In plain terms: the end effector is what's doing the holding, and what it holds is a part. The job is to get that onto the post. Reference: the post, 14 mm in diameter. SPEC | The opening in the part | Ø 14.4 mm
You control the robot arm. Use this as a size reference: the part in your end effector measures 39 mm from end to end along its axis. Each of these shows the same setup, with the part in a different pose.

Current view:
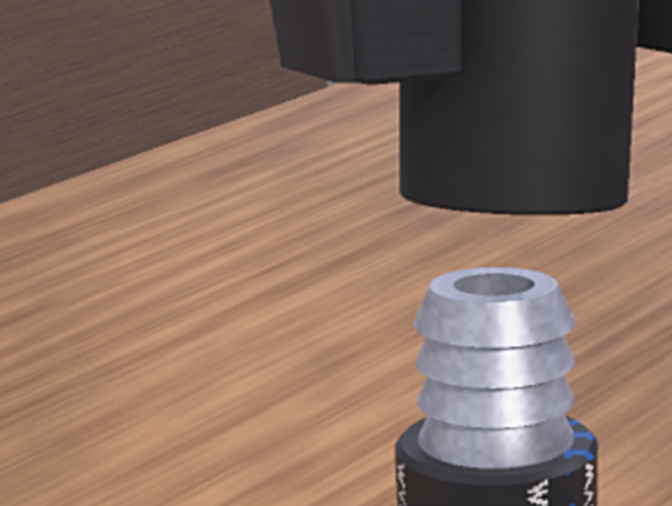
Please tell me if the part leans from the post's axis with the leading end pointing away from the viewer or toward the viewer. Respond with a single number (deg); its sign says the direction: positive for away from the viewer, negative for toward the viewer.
-4.9
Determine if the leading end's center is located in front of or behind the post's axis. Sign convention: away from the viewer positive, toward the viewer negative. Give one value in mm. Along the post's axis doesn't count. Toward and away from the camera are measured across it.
-3

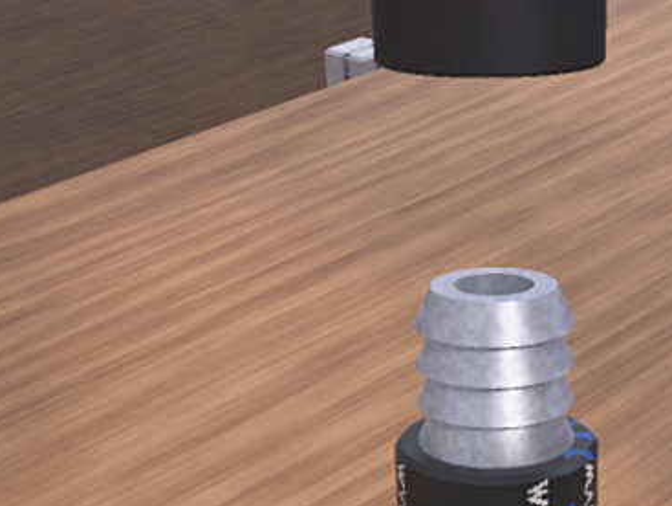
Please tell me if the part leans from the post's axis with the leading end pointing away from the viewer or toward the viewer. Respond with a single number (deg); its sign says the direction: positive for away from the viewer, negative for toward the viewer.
0.0
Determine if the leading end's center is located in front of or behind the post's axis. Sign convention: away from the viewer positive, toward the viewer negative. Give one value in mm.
0

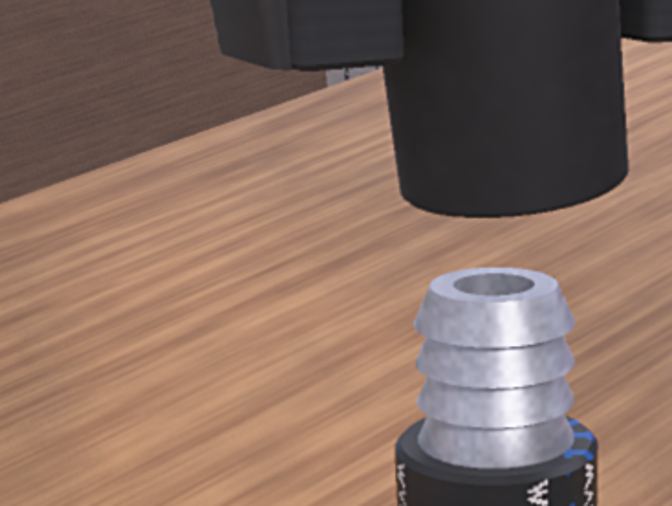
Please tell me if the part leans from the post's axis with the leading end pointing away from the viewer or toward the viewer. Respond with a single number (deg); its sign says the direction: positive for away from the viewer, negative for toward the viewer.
4.7
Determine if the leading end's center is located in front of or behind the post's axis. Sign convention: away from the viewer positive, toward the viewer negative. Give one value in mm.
-3

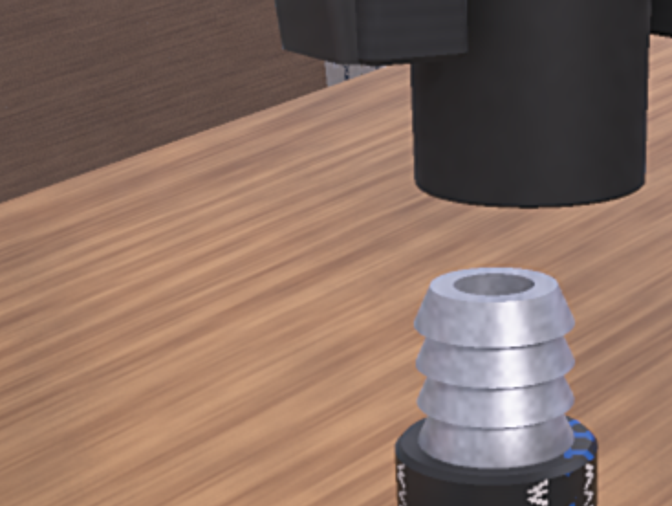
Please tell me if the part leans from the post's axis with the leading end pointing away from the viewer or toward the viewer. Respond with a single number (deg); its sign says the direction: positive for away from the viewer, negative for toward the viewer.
0.0
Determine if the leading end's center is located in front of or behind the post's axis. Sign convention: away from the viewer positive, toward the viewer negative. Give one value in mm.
-4
